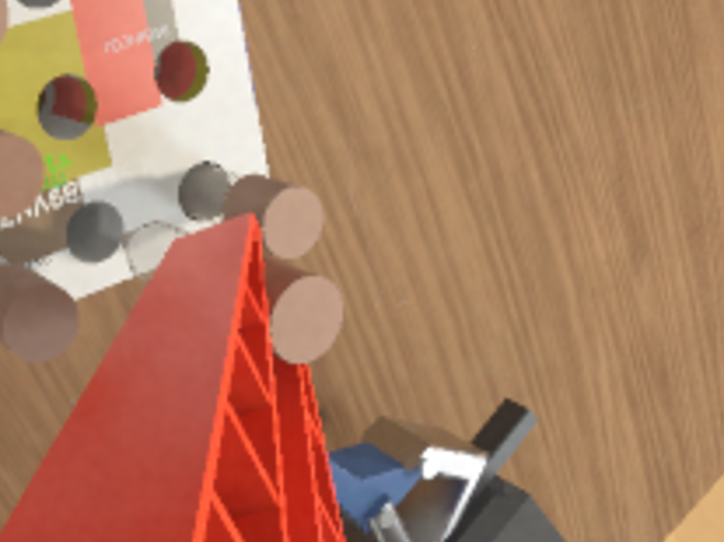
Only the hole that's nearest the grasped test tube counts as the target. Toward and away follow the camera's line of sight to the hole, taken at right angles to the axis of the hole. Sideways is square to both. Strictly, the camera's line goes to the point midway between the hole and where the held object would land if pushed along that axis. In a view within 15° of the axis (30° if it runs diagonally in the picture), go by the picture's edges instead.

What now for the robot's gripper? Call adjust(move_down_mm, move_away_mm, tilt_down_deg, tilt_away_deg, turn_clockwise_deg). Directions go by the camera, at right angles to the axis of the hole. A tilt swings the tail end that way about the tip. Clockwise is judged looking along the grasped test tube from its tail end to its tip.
adjust(1.5, -0.9, 0, -1, 0)

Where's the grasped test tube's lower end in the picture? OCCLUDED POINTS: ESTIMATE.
(127,239)

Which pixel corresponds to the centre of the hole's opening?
(95,232)

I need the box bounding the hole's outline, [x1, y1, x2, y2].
[66, 200, 123, 263]

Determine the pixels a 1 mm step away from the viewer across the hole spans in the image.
4.6

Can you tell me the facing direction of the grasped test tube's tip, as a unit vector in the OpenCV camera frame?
[-0.51, -0.22, 0.83]

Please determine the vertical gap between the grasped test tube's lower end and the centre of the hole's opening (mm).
10.7 mm

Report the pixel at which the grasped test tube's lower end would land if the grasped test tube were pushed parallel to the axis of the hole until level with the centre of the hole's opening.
(102,227)
